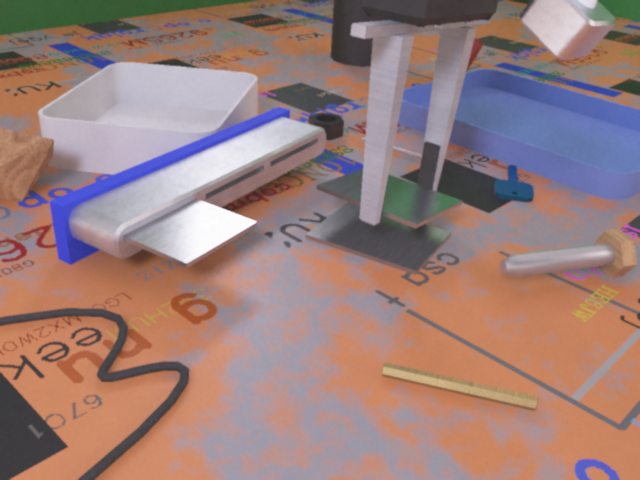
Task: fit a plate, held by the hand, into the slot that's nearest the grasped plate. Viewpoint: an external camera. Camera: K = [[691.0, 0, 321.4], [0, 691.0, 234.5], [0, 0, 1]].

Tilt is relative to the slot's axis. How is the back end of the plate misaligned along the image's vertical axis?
Tilted down
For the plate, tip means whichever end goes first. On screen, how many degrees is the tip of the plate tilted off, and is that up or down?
3°, up
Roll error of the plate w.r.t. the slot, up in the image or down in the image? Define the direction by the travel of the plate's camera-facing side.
up
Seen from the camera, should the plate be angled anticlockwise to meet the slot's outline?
Yes
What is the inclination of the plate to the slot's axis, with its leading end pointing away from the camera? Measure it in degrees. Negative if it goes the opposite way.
5
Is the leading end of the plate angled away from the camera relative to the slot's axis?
yes
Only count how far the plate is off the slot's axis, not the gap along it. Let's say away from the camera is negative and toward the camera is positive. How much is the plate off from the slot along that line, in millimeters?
+3.8 mm
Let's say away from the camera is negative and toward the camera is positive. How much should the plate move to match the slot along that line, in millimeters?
-3.8 mm
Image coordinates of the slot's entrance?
(295, 151)
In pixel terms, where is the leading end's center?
(342, 177)
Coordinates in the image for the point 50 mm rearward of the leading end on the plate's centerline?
(408, 202)
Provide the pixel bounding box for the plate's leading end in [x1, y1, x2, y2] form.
[316, 166, 367, 189]
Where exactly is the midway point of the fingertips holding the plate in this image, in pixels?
(398, 208)
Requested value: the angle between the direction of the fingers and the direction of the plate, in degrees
90 degrees
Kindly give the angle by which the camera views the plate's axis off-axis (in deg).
58 degrees
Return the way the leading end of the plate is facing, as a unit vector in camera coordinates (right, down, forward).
[-0.78, -0.34, 0.53]
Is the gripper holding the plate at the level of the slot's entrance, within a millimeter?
no
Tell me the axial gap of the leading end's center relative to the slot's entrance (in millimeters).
42.3 mm
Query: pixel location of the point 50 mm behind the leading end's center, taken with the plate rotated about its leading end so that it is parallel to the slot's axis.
(412, 199)
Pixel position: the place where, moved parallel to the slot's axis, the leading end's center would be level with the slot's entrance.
(289, 160)
